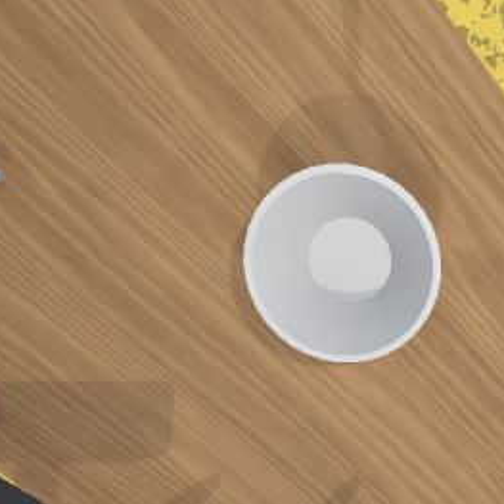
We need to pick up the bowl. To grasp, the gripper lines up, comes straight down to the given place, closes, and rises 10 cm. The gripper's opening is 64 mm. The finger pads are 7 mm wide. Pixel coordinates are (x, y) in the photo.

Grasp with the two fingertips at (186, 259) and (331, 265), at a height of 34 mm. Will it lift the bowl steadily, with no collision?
No.
